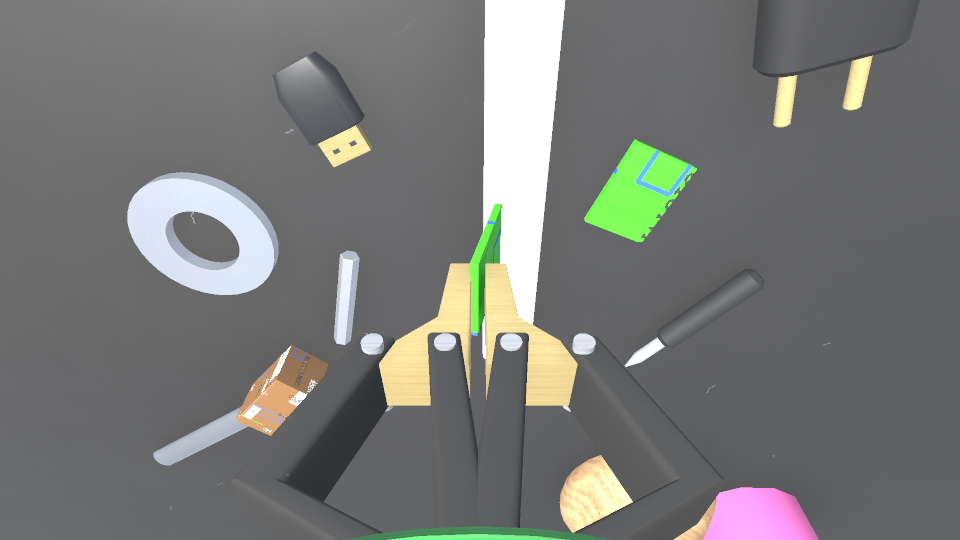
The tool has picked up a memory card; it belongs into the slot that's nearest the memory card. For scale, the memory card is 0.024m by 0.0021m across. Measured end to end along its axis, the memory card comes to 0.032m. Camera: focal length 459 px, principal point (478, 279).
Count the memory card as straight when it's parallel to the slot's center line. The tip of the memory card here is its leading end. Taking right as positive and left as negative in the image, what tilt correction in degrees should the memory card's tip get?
-13°
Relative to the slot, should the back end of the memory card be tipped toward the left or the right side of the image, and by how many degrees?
Toward the right side, 13 degrees
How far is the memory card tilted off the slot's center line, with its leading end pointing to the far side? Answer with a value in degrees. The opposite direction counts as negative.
2
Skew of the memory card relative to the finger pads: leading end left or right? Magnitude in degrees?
13° right
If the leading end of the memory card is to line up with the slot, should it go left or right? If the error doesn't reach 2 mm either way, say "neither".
right
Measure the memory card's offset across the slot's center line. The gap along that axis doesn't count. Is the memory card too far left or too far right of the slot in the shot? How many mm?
Left, 3 mm
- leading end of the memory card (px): (497, 238)
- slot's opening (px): (504, 225)
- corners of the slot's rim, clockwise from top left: (501, 190), (510, 190), (507, 256), (498, 256)
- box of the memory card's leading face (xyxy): [493, 203, 502, 269]
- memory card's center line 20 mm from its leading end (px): (484, 275)
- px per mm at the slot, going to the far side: 2.7
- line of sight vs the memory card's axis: 33°
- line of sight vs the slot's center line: 31°
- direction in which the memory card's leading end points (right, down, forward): [0.22, -0.59, 0.78]
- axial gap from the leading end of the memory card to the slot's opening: 8 mm
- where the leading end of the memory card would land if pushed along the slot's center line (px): (496, 225)
